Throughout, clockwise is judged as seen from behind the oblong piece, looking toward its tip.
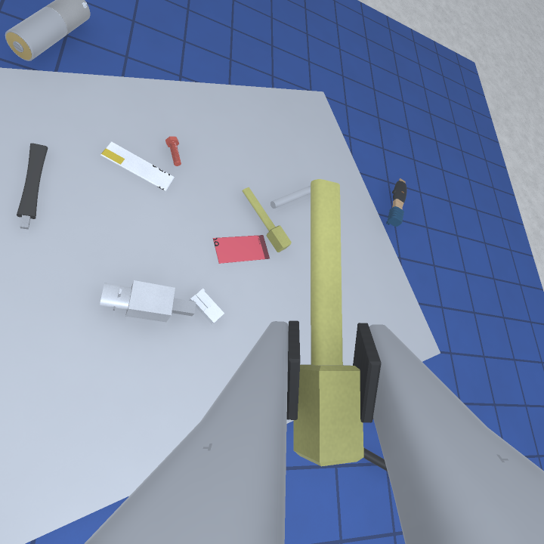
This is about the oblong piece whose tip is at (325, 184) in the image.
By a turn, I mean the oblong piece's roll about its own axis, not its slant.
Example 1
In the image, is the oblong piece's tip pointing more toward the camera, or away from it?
Away

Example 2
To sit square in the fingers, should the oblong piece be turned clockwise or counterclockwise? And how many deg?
Counterclockwise, 27°

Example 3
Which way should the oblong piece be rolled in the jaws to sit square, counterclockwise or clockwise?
Counterclockwise
